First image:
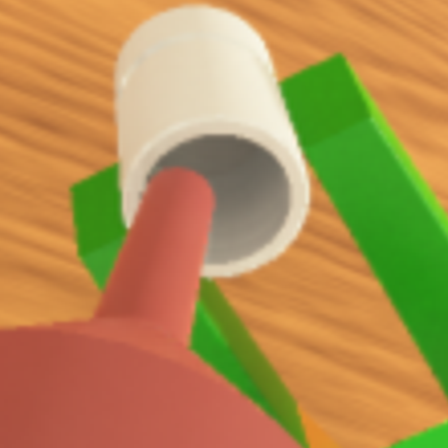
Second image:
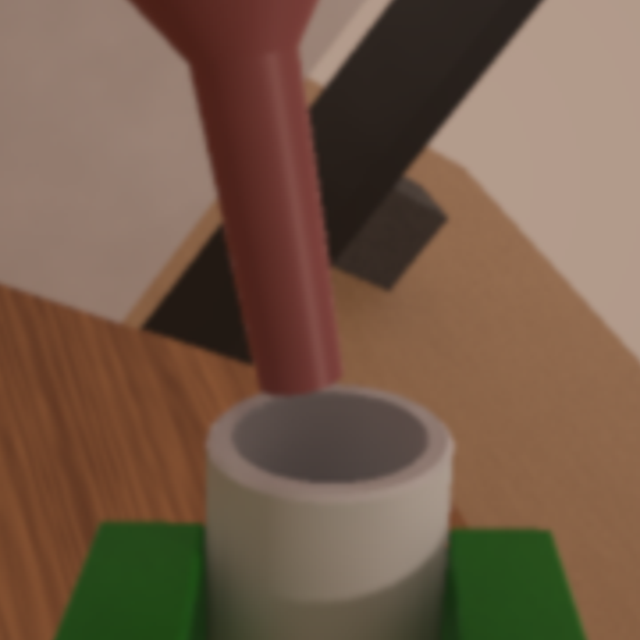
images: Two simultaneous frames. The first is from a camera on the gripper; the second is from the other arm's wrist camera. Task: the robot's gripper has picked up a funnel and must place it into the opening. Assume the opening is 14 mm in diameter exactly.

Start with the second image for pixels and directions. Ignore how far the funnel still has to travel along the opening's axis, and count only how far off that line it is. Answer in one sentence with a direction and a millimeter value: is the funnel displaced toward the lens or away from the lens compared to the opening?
It is displaced 3.4 mm away from the lens.

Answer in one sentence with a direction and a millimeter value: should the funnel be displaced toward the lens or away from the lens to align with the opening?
It should be displaced 3.4 mm toward the lens.

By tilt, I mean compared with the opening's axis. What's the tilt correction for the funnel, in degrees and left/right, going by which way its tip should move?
11° left

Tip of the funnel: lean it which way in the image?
Left

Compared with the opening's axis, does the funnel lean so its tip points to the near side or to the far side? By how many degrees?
near side, 6°

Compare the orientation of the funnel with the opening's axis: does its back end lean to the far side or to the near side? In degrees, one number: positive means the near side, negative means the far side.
-6
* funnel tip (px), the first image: (179, 198)
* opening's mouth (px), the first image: (215, 200)
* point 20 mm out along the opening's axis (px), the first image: (239, 328)
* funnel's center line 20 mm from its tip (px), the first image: (141, 327)
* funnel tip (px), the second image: (301, 380)
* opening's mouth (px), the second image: (330, 434)
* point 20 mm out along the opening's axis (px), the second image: (339, 160)
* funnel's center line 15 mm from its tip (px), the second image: (266, 180)
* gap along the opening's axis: 2.6 mm
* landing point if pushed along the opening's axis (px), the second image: (300, 412)
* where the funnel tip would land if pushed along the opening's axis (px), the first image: (177, 184)

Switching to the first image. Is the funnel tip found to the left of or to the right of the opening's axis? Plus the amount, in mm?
left, 3.2 mm

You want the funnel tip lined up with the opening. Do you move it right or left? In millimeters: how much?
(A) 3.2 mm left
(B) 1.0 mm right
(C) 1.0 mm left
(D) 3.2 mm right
D
